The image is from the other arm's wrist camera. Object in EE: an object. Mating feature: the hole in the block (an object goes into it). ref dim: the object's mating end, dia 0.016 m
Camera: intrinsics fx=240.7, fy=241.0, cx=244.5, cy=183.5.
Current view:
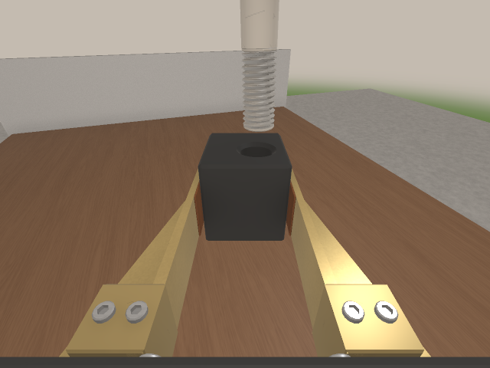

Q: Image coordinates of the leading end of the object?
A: [258, 126]
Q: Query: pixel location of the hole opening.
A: [256, 148]
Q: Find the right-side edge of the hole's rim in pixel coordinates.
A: [272, 149]
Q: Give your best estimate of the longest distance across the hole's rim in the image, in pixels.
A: 32 px
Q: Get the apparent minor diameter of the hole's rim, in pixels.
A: 12 px
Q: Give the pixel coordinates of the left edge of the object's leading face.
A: [244, 127]
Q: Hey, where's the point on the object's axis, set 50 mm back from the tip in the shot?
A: [259, 4]
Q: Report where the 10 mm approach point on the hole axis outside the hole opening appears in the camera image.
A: [256, 129]
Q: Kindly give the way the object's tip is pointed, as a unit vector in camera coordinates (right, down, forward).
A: [0.02, 0.85, 0.52]
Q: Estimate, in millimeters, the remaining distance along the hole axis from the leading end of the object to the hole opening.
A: 9.8 mm
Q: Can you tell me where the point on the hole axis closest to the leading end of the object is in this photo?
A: [256, 130]
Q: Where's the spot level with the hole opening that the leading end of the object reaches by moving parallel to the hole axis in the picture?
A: [258, 145]
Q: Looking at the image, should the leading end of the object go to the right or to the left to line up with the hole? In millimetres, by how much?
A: left, 0.9 mm
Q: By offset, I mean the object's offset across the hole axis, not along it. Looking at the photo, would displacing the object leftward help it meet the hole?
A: Yes
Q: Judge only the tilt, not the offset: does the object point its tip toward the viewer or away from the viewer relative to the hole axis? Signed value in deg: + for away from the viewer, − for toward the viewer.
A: 1.4
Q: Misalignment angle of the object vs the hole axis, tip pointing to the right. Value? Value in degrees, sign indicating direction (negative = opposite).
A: 1.2
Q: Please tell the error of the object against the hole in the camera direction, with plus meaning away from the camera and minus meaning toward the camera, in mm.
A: +5.2 mm
